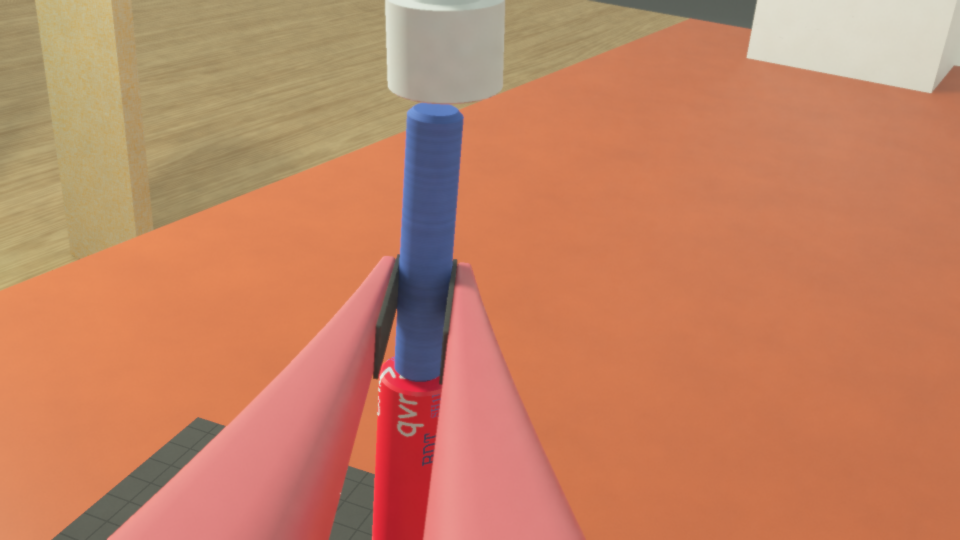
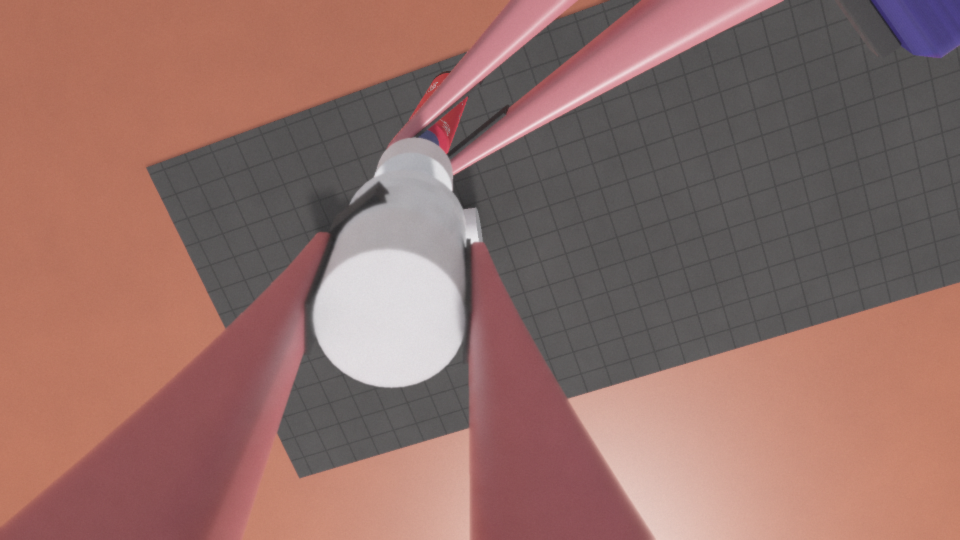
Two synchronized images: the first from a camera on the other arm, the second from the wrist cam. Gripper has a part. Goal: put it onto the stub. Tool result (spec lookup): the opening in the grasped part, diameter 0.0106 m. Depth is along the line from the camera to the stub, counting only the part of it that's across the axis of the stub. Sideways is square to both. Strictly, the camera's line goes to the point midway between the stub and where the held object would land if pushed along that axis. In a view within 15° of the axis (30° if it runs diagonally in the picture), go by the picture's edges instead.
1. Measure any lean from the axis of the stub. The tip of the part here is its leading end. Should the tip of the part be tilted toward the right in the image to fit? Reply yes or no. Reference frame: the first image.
no

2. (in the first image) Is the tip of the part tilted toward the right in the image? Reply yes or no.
yes

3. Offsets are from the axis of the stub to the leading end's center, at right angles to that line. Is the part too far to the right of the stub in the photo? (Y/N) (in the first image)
Y

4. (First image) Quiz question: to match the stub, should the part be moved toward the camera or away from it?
Away from it

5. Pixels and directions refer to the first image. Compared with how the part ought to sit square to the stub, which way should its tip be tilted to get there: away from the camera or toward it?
Toward it

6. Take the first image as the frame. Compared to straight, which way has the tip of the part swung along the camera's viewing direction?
Away from the camera
